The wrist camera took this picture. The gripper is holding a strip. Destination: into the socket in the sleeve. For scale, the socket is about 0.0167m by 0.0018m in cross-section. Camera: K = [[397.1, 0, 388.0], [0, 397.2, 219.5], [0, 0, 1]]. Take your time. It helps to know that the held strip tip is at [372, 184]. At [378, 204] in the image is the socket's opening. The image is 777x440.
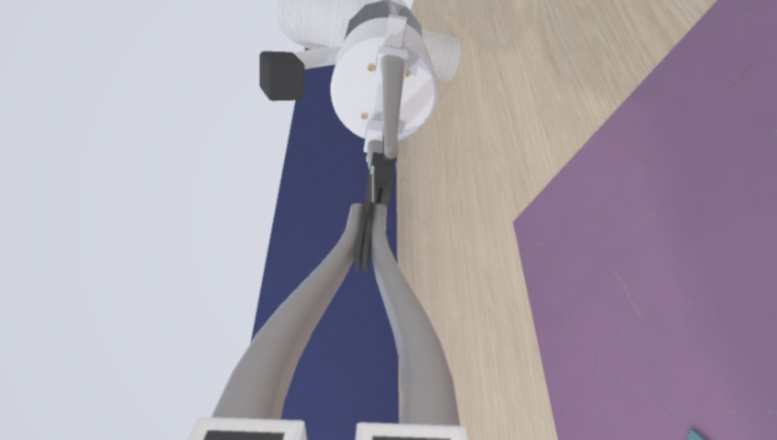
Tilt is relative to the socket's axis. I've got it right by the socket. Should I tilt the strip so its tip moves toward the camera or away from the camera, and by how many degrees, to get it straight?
Tip toward the camera, 14°
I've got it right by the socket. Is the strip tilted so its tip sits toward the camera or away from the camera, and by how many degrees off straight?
Tip away from the camera, 14°
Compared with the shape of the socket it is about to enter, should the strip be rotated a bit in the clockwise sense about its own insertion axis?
Yes
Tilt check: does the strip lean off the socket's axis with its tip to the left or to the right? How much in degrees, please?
3 degrees right
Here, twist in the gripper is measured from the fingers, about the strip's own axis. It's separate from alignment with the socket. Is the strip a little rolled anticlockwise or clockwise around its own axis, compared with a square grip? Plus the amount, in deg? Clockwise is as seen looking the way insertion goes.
0 degrees
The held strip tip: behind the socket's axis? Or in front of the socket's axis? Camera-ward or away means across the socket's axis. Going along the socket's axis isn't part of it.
in front
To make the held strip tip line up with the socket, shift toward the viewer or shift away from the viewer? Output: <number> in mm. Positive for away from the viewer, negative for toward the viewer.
+11
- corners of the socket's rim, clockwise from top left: [379, 188], [383, 188], [377, 219], [373, 219]
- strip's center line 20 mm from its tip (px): [369, 202]
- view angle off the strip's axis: 20 degrees
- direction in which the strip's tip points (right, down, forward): [0.02, -0.41, 0.91]
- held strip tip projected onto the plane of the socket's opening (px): [372, 181]
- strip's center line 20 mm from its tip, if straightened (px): [371, 214]
